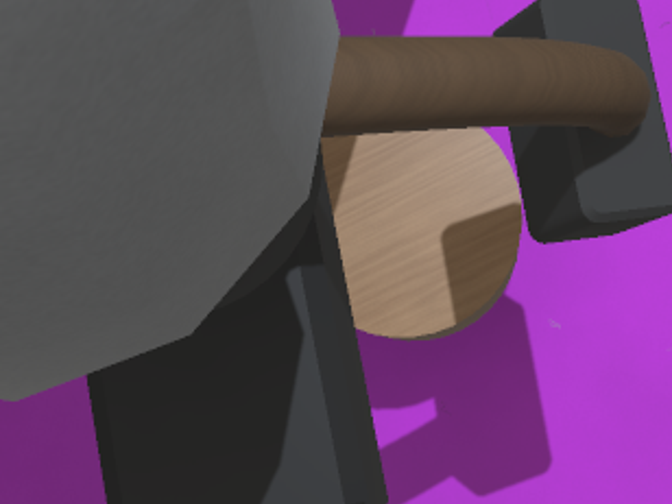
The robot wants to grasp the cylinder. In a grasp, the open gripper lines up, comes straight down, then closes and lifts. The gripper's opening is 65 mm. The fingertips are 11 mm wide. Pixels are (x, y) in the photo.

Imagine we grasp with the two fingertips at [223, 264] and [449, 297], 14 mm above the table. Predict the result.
A finger hits the cylinder on the way in.
